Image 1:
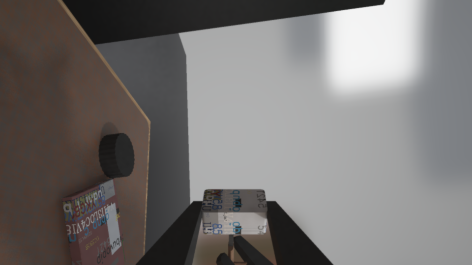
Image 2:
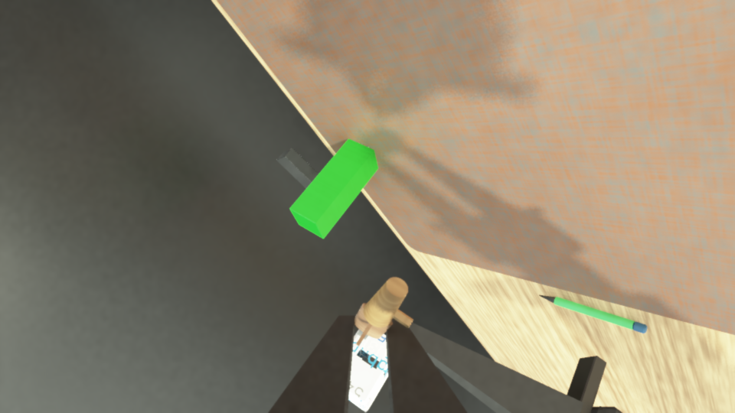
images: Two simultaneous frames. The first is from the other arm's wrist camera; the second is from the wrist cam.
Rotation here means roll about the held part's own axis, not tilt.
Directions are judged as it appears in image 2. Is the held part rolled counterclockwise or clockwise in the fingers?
Clockwise
